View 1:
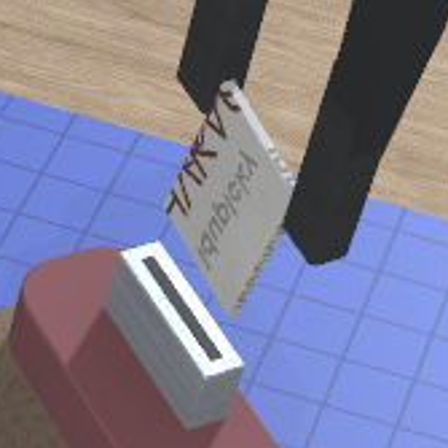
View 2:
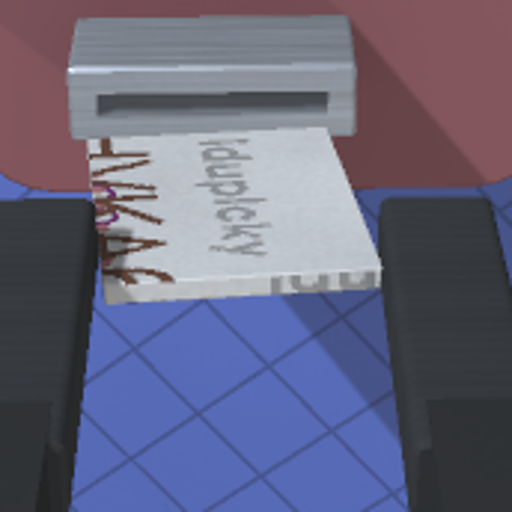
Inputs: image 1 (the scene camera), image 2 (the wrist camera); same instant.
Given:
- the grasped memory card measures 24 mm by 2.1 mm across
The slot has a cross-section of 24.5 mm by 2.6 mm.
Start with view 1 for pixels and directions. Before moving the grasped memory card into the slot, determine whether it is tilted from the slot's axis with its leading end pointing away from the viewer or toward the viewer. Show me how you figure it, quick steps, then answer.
If it were straight, the grasped memory card would be seen about 45° from end-on
It's seen about 43° from end-on
Its tail end leans 45 - 43 = 2° toward the viewer, so its leading end points away from the viewer
Answer: Away
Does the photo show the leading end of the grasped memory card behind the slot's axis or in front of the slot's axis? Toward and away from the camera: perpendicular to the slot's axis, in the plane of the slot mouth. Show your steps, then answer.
View 1: leading end at [199, 260], slot at [181, 307]
View 2: leading end at [207, 141], slot at [212, 103]
Let g be the gap along the axis, d the offset away from view 1's camera, and s the offset to the right in view 1
s ≈ 0.5 mm
In view 1 it looks 8.4 mm out along the axis: 0.69 g + 0.72 d = 8.4
In view 2 it looks 3.8 mm out along the axis: 0.42 g - 0.6 d - 0.68 s = 3.8
Solving: g = 11.2 mm, d = 0.9 mm
Answer: Behind
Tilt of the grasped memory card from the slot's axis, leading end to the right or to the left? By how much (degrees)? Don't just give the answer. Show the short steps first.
Leading end at [199, 260]
30 mm back along its center line: [259, 145]
If it were straight, that would be at [241, 132]
The difference has a component of 21.4 px to the right
At about 6.28 px/mm, that's 21.4 / 6.28 = 3.4 mm
Its tail end leans asin(3.4 / 30) = 7° that way, so its leading end points to the left
Answer: 7° left
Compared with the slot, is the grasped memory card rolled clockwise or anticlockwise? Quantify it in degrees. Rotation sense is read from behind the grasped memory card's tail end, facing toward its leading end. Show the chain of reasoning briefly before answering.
Across its leading end, its midline runs from [167, 205] to [232, 316]
Matched to the slot, that would run from [167, 205] to [233, 316]
So it's rolled about 1° clockwise
Answer: 1° clockwise
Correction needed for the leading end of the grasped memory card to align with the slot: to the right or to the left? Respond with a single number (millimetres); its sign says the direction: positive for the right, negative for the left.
-0.5
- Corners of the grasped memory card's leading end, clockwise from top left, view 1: [162, 206], [172, 203], [237, 315], [227, 318]
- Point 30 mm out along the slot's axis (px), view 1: [221, 184]
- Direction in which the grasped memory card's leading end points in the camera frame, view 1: [-0.25, 0.49, 0.84]
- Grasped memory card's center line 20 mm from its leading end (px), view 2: [228, 226]
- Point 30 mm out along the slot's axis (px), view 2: [209, 240]
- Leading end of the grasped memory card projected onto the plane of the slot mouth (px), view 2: [208, 95]
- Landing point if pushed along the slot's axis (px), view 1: [185, 304]
